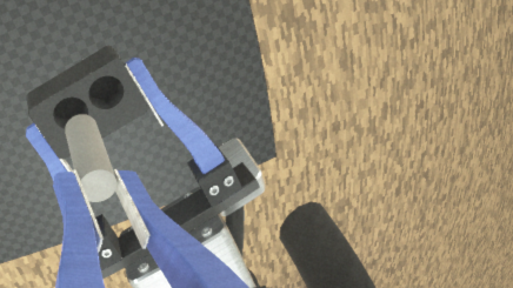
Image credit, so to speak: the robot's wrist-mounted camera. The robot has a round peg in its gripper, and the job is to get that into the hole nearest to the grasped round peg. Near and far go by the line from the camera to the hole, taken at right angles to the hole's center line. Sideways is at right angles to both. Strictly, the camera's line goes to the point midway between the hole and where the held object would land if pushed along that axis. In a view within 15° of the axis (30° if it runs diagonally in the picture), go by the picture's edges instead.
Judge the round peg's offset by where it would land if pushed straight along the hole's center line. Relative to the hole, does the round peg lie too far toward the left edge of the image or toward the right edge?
It lies too far toward the right edge.

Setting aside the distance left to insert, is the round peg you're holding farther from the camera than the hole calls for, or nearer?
Nearer
